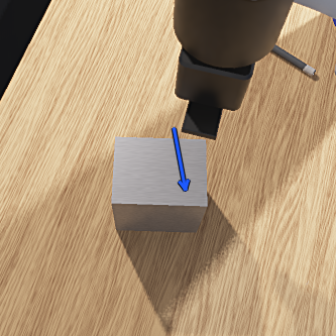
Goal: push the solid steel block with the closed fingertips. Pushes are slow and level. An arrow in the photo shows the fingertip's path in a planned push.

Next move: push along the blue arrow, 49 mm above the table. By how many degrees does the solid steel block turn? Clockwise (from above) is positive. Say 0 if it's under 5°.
45
